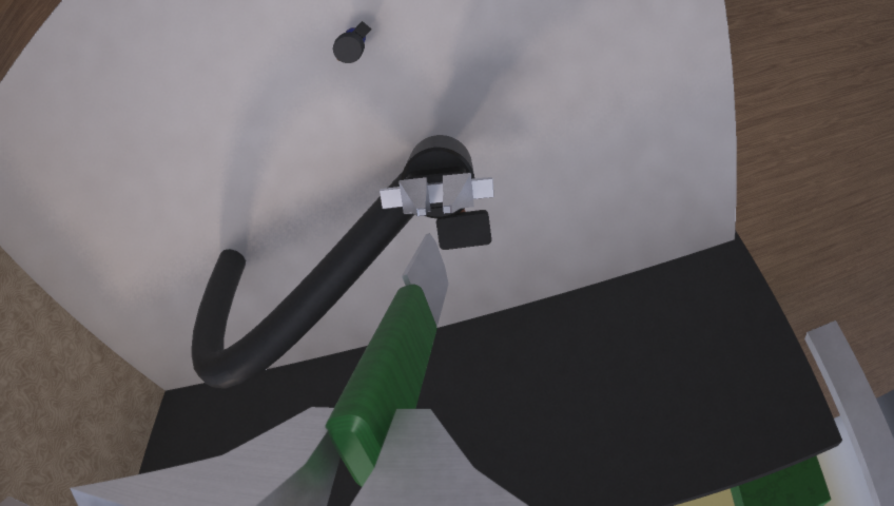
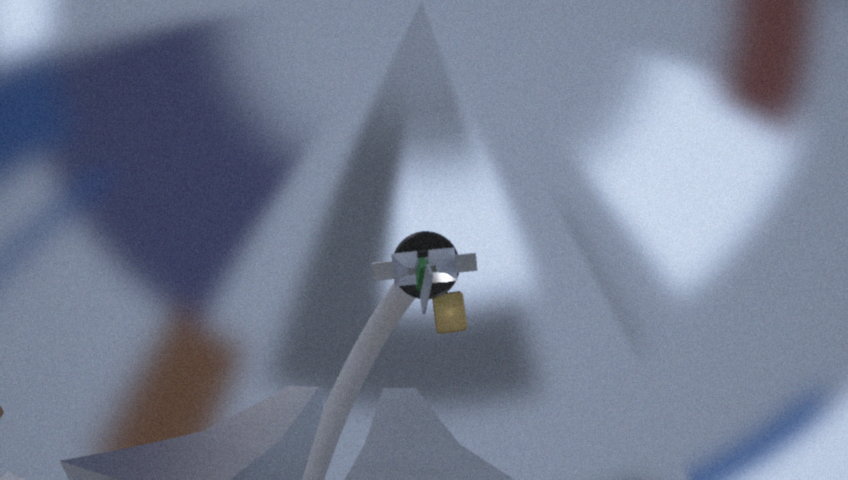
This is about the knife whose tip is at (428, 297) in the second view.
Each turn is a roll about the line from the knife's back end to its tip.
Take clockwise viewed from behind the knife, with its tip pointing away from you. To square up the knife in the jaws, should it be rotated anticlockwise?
no

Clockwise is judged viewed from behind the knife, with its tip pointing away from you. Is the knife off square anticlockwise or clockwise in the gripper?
anticlockwise

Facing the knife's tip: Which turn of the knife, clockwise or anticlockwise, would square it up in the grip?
anticlockwise

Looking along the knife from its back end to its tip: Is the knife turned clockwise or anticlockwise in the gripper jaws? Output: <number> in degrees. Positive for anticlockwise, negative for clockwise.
17
